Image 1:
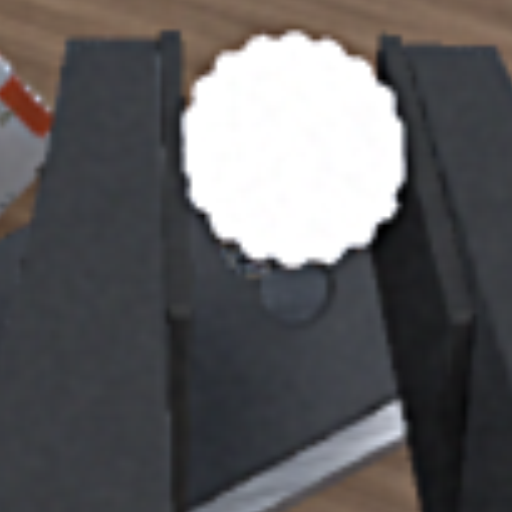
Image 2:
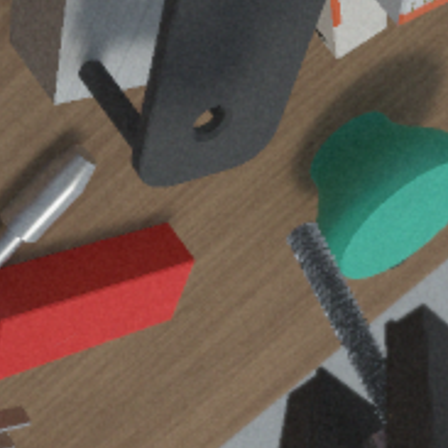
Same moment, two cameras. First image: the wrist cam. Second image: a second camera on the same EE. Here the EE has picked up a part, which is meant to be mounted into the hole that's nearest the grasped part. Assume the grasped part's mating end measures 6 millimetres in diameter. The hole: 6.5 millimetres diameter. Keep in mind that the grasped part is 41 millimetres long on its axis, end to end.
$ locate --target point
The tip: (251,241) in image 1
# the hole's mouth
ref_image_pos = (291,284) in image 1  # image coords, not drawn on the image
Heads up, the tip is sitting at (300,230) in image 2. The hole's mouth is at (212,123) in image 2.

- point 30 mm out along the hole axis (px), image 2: (310,250)
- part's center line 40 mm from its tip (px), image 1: (292,148)
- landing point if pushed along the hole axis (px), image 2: (215,120)
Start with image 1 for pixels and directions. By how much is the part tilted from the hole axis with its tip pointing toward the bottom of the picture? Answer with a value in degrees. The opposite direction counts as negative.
-1
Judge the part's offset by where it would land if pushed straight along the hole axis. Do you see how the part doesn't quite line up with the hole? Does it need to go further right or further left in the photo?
It needs to go further right.
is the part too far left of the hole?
yes
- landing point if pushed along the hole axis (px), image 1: (282,284)
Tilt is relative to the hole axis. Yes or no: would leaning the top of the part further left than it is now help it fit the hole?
yes
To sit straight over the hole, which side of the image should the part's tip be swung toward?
Right
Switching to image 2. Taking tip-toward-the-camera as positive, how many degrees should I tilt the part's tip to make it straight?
-4 degrees
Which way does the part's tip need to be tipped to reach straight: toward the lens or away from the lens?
Away from the lens, by 4°.
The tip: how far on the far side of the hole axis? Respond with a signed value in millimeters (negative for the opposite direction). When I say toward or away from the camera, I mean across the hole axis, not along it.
-0.3
